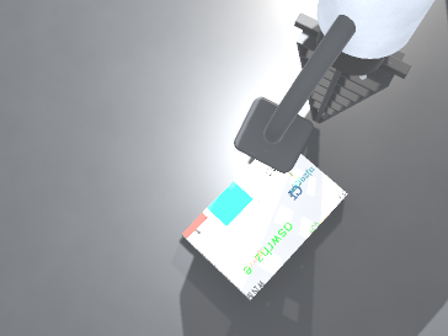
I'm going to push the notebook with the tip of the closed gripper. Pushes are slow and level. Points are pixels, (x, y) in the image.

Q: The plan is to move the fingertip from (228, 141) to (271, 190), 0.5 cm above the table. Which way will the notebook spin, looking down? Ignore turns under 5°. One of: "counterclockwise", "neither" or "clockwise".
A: clockwise
